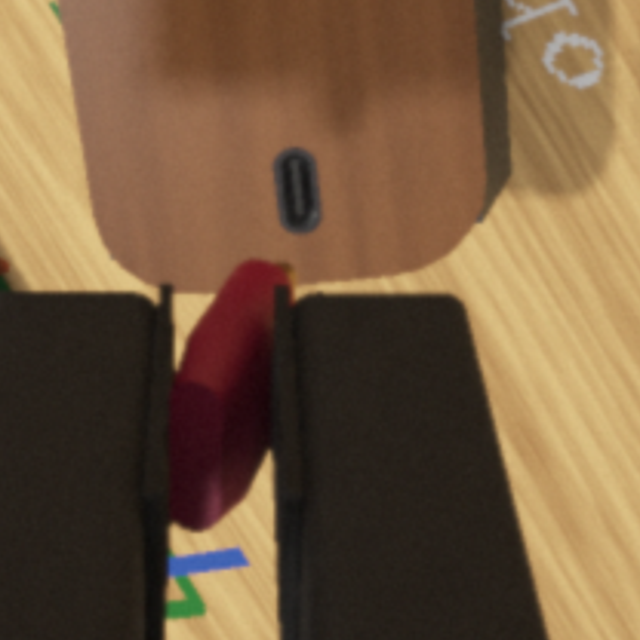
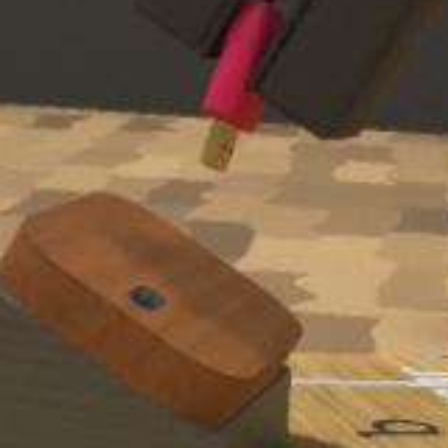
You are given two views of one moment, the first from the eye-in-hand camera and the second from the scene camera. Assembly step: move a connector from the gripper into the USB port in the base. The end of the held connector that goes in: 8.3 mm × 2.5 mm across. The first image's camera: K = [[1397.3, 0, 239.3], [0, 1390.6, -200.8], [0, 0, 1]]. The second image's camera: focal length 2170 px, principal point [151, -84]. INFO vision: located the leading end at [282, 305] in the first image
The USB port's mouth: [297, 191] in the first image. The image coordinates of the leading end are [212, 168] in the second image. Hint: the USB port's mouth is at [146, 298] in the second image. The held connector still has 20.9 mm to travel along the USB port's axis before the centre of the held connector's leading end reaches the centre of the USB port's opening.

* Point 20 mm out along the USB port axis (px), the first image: [308, 318]
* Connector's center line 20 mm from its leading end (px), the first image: [213, 422]
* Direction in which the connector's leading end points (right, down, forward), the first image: [0.28, -0.08, 0.96]
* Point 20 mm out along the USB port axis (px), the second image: [217, 183]
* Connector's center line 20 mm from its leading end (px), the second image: [256, 39]
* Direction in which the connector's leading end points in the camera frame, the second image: [-0.33, 0.93, -0.16]
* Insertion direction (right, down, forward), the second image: [-0.51, 0.85, 0.14]
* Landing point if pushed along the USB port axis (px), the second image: [138, 287]
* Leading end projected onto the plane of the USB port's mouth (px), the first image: [274, 174]

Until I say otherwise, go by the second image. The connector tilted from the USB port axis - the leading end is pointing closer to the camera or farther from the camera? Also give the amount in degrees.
Closer, 16°

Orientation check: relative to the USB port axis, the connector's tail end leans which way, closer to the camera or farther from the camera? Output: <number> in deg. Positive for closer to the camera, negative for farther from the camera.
-16

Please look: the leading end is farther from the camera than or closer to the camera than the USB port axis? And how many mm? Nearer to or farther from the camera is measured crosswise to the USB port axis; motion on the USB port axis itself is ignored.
Farther, 2.6 mm

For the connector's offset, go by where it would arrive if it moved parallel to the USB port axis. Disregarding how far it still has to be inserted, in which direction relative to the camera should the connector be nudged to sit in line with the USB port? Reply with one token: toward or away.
toward

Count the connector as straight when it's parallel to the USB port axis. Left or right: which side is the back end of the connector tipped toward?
Left

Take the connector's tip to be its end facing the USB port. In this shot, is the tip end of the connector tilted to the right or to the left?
It's tilted to the right.

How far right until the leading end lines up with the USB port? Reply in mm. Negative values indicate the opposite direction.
1.7

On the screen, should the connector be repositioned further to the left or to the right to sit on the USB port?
It should be repositioned further to the right.

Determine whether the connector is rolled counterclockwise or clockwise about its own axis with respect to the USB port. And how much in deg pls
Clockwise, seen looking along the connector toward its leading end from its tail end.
Clockwise, 7°

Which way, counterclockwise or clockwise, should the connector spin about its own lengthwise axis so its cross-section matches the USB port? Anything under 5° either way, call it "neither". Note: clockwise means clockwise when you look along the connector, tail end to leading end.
Counterclockwise
